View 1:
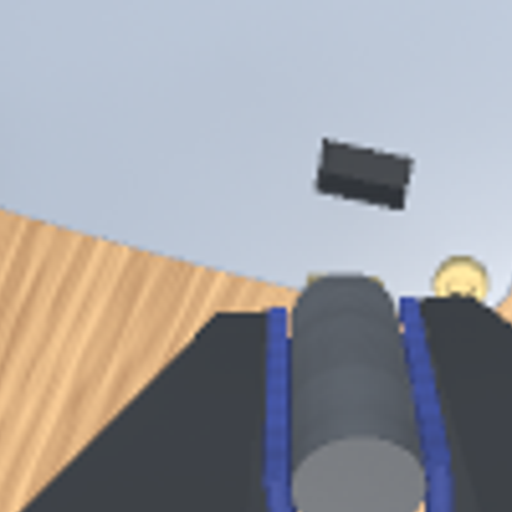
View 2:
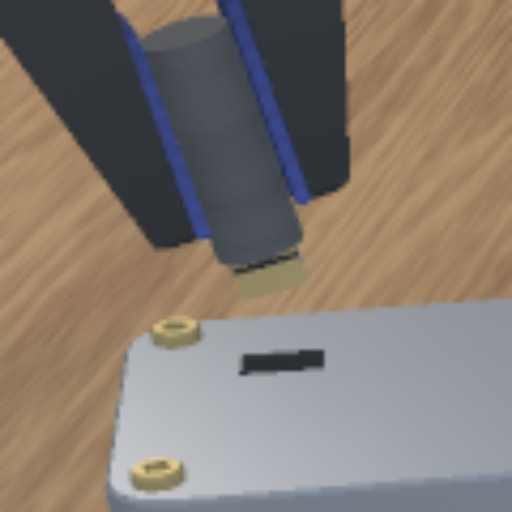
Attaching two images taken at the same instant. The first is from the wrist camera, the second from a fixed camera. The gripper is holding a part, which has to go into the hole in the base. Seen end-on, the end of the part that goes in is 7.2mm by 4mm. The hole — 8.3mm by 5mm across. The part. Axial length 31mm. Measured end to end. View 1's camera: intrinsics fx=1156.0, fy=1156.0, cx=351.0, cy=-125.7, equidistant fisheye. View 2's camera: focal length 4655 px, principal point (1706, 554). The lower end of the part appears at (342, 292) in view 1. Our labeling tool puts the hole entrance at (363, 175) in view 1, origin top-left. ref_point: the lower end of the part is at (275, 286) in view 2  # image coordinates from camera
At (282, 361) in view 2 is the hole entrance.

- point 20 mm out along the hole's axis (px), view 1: (327, 260)
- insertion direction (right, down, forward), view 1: [0.16, -0.10, 0.98]
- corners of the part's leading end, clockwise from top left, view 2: (242, 290), (306, 271), (308, 283), (243, 302)
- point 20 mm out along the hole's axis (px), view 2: (261, 192)
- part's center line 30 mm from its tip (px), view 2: (185, 40)
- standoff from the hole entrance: 4.7 mm
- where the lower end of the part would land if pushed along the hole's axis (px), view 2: (280, 325)
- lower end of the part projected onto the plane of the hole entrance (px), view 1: (350, 272)

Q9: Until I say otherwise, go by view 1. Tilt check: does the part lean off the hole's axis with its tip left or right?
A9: left

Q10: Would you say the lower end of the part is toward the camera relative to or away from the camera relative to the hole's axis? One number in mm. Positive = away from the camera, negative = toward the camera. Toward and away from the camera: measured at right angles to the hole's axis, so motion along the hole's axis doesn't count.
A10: 10.4

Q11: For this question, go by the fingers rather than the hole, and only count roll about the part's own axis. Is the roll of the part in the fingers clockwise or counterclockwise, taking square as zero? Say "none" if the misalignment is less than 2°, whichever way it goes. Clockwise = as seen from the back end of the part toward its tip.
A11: clockwise
